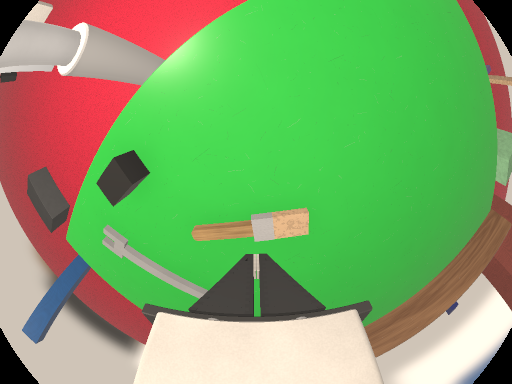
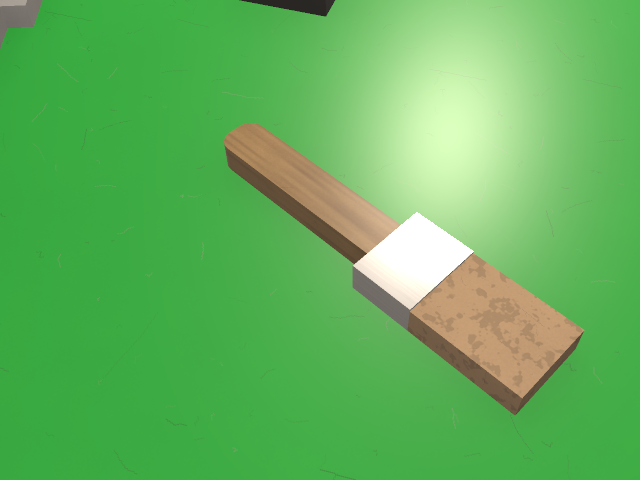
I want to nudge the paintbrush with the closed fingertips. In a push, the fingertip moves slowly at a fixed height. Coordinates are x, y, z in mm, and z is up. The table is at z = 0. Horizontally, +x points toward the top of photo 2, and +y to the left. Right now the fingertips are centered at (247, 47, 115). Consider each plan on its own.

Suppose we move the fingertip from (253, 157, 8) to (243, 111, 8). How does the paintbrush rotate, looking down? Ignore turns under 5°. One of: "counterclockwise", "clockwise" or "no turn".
clockwise

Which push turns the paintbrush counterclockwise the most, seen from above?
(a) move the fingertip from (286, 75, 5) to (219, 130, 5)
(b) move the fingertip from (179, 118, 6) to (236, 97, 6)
(a)

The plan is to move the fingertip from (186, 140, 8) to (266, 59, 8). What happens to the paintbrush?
It slides, and turns clockwise by about 50° (seen from above).

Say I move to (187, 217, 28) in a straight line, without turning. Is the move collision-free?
Yes

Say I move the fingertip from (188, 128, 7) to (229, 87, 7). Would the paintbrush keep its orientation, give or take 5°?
No

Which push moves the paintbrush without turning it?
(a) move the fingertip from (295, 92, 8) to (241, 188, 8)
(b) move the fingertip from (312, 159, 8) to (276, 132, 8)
(b)

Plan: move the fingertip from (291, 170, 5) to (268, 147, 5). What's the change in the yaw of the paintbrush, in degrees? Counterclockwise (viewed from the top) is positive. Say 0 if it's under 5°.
0

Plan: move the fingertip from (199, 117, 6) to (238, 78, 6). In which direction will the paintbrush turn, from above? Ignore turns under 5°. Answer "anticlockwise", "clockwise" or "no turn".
clockwise

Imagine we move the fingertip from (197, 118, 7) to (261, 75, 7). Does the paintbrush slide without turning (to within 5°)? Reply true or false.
false

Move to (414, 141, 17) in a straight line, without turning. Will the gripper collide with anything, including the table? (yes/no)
yes

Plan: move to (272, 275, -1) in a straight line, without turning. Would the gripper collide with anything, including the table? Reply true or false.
true

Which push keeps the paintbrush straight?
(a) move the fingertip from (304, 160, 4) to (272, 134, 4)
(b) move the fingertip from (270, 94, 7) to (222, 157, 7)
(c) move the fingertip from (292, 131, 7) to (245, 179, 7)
(a)
